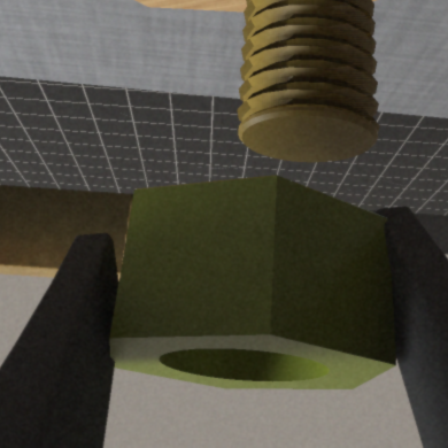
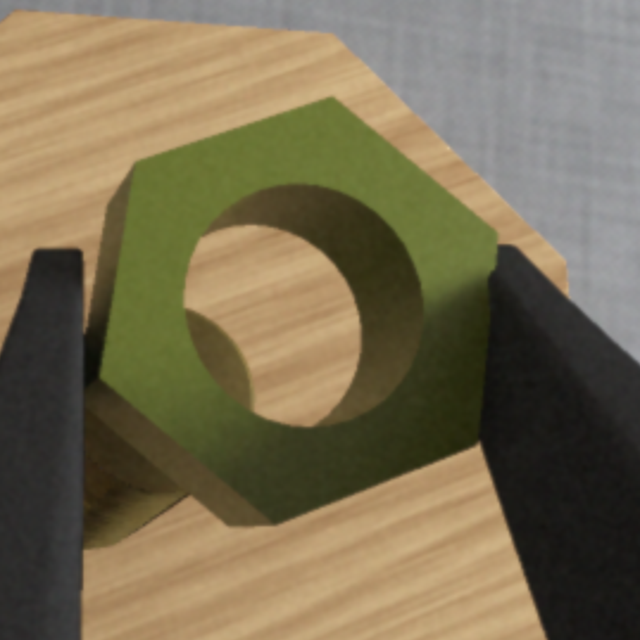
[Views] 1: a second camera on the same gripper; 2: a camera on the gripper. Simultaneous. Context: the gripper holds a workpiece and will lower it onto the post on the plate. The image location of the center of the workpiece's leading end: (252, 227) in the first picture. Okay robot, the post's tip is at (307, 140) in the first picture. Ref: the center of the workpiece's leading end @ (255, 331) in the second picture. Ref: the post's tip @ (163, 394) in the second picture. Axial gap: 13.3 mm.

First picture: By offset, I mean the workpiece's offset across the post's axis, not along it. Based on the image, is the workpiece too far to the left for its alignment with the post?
Yes
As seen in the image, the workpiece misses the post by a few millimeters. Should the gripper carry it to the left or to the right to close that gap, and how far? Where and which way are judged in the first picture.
To the right, 8.5 mm
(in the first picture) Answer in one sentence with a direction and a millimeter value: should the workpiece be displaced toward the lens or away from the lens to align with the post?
It should be displaced 4.7 mm toward the lens.
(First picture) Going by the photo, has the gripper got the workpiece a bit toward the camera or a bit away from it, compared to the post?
A bit away from the camera, 4.7 mm.
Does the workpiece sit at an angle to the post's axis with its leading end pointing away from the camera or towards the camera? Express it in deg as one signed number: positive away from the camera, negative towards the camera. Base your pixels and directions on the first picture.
5
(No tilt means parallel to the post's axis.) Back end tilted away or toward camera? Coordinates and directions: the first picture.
toward
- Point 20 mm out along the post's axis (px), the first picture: (305, 267)
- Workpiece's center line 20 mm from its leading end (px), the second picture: (304, 303)
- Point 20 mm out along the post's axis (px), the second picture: (195, 358)
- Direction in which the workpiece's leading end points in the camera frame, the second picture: [-0.14, 0.22, 0.97]
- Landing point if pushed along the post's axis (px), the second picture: (230, 356)
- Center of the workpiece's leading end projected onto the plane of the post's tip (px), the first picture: (256, 148)
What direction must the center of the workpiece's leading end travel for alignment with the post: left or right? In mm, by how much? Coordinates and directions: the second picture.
Left, 8.4 mm
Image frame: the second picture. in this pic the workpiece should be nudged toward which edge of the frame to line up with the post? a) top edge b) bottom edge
b
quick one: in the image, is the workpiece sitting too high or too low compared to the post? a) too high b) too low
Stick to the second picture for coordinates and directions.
a
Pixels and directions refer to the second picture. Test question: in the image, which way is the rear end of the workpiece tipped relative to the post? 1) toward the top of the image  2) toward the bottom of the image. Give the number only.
2
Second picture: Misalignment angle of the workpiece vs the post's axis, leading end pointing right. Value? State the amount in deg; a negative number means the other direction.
0
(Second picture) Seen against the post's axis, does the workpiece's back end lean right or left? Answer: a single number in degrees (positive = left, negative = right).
0
